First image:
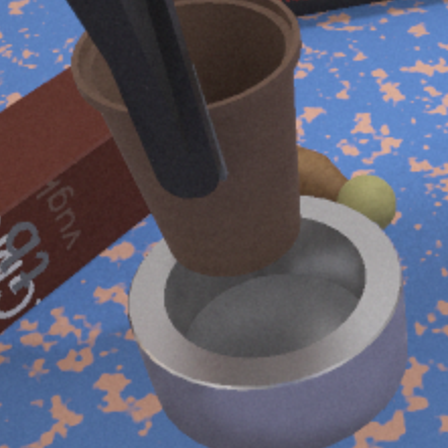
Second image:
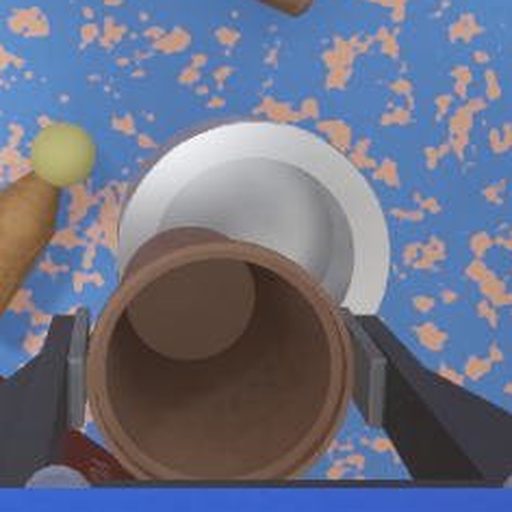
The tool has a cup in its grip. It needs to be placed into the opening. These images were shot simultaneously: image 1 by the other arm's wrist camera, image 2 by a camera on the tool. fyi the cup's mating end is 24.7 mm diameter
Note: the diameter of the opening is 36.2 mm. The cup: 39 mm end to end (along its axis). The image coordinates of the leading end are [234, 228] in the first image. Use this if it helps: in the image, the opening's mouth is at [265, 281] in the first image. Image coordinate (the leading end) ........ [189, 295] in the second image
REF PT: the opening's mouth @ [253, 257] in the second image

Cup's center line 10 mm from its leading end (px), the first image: [223, 187]
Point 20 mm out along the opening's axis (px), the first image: [245, 195]
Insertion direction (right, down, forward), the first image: [0.05, 0.66, 0.75]
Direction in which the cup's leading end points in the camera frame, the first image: [0.06, 0.63, 0.77]
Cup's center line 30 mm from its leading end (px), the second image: [211, 352]
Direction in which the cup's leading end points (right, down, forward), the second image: [-0.03, -0.08, 1.00]
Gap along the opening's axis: 2.9 mm
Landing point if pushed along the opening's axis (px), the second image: [188, 291]
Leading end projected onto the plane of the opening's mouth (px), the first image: [236, 240]
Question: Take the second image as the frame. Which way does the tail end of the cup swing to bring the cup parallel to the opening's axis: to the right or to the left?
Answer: Left
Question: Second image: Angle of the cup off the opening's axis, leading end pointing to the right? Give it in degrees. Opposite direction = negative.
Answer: -2
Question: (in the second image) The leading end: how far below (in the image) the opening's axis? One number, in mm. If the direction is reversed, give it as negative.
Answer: 6.1
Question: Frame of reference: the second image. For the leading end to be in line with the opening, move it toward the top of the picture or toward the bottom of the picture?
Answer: Up
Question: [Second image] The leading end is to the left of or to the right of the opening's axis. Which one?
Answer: Left
